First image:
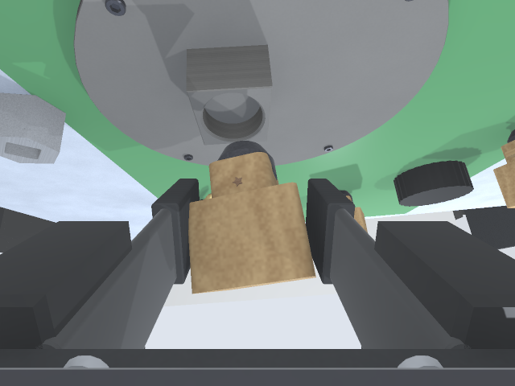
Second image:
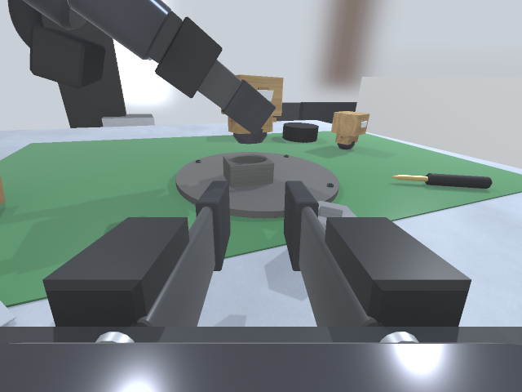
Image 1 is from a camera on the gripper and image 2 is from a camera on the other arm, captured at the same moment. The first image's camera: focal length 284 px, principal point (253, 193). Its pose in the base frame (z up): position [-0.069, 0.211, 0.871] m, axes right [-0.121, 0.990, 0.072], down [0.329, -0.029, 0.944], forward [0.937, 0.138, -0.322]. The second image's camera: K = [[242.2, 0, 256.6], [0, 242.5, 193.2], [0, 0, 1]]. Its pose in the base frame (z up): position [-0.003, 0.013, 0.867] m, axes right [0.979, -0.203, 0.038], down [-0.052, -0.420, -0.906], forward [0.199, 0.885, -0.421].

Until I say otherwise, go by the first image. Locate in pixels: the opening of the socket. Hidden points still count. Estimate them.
(233, 120)
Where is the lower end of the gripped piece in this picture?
(244, 154)
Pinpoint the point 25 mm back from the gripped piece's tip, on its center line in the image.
(252, 211)
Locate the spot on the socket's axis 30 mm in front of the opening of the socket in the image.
(237, 187)
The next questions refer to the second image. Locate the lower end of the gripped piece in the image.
(250, 142)
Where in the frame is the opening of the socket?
(247, 159)
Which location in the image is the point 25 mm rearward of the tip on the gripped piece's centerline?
(250, 112)
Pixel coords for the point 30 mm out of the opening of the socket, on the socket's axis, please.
(248, 124)
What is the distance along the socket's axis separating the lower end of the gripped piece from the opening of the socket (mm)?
14.2
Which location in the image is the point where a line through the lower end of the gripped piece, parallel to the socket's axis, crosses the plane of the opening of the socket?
(250, 157)
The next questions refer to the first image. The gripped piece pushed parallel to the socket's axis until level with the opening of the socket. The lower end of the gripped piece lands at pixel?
(242, 124)
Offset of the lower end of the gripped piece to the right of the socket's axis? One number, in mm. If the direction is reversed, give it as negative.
+3.8
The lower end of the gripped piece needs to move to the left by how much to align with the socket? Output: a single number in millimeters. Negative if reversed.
+3.8
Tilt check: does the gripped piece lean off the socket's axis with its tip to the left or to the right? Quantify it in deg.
4 degrees left
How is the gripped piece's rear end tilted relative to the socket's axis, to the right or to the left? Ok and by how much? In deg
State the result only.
4 degrees right
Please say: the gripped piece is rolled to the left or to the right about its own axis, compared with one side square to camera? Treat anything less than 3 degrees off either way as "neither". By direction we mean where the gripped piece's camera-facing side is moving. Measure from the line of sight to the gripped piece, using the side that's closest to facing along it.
left
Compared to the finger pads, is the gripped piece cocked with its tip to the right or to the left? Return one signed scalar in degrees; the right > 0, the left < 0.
-8
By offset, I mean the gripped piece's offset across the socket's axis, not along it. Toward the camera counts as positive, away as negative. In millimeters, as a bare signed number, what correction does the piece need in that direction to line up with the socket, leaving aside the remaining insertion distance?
3.2
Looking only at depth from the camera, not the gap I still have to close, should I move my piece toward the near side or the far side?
Toward the near side.
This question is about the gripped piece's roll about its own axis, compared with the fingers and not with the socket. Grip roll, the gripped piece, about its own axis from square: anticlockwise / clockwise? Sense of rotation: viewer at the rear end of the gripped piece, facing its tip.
anticlockwise
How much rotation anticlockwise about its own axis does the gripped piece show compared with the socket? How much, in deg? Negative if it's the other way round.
+13
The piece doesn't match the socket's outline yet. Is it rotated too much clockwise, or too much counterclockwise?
It's rotated too much counterclockwise.
